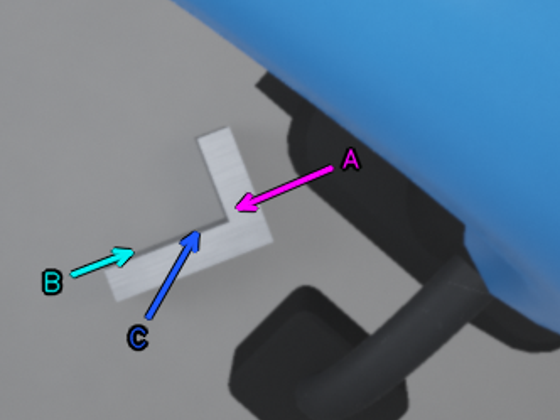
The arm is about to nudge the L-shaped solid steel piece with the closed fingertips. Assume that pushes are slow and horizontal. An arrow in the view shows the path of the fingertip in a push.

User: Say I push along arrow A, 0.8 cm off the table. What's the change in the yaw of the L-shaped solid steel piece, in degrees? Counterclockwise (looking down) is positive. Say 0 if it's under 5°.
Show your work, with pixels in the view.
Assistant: The push goes from (330, 168) to (239, 207).
In the view, it goes mostly left.
The center of mass is at (201, 225).
The push's line passes through the center of mass.
Pushing left, through the center of mass, slides it with almost no turn.
Answer: 0
